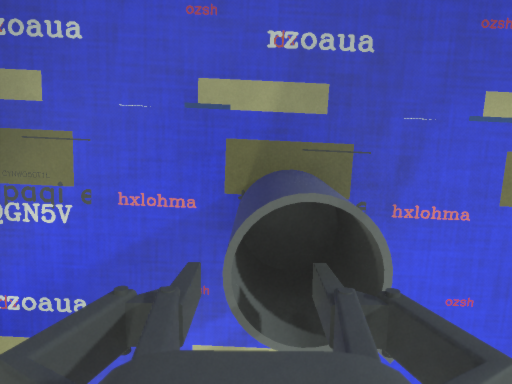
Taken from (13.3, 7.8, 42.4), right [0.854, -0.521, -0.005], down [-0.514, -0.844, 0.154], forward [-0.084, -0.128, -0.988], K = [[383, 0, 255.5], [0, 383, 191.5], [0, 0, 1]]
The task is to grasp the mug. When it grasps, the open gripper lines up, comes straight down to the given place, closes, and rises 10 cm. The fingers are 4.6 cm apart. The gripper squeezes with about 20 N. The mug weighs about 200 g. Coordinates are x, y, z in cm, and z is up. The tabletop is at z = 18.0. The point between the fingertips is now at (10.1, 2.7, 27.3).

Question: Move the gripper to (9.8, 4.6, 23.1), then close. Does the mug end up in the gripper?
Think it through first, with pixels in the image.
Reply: Open fingertips: (189, 222) and (278, 223)
Their height above the table: 5.1 cm
Way in: clear.
The fingers overlap it by 4.4 cm from their tips.
Width at the pads: 0.9 cm
Once gripped, the pads press on it about 5° from head-on.
Weight: about 200 g
Center of mass: (303, 248), 3.9 cm horizontally from the middle of where it's gripped
The pads can hold that.
Answer: Yes.

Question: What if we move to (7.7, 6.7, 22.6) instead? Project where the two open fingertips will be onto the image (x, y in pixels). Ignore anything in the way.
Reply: (134, 206) and (221, 206)

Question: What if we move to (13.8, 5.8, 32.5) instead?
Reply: (226, 189) and (404, 190)

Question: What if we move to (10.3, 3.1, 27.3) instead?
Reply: (200, 268) and (312, 269)
